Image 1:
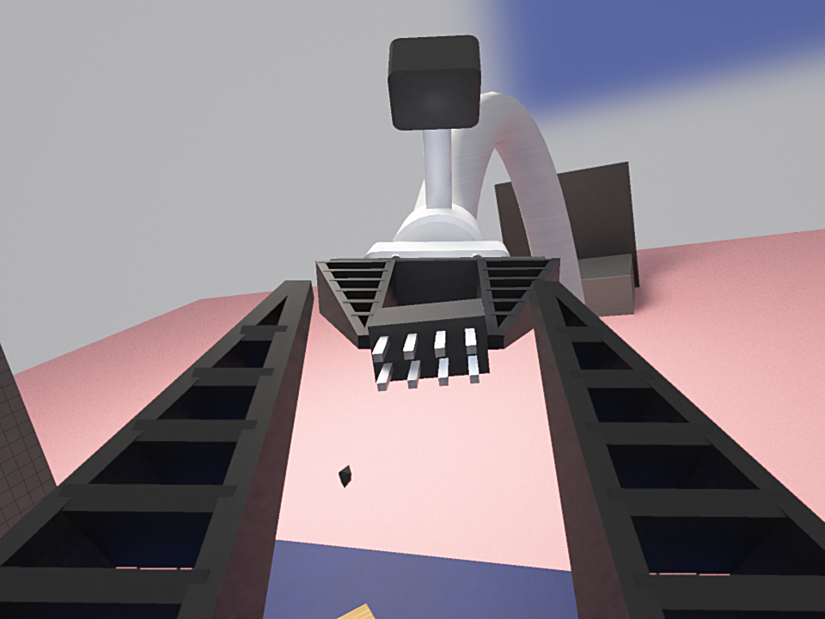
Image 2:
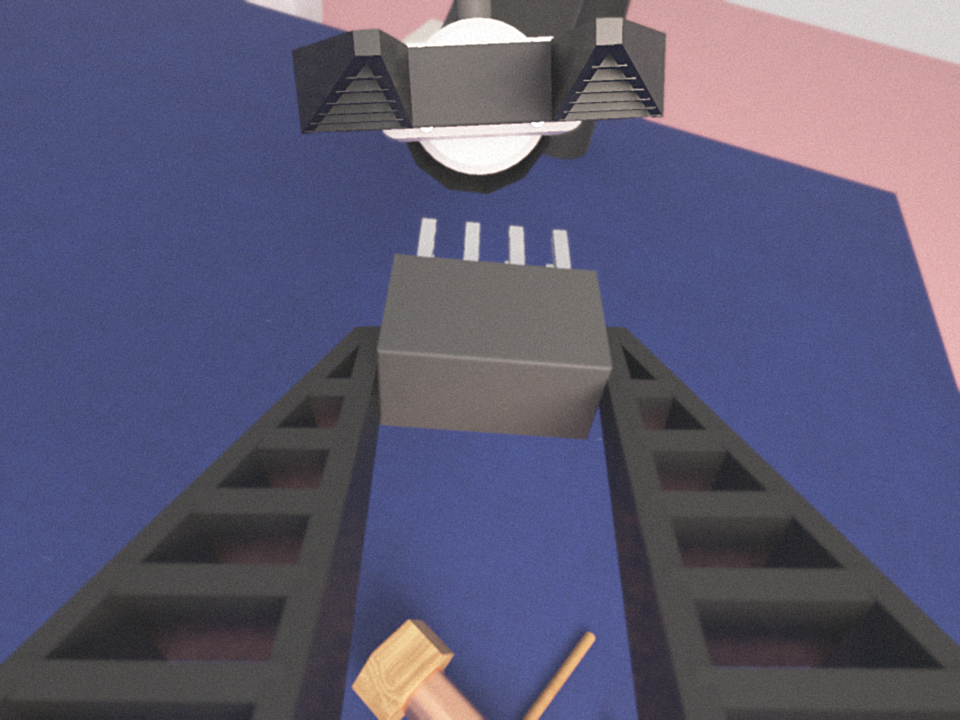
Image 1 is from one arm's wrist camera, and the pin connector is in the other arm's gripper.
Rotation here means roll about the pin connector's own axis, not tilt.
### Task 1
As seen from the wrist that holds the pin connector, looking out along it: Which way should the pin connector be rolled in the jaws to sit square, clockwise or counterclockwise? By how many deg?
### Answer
counterclockwise, 6 degrees
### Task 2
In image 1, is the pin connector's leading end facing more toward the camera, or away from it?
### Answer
toward
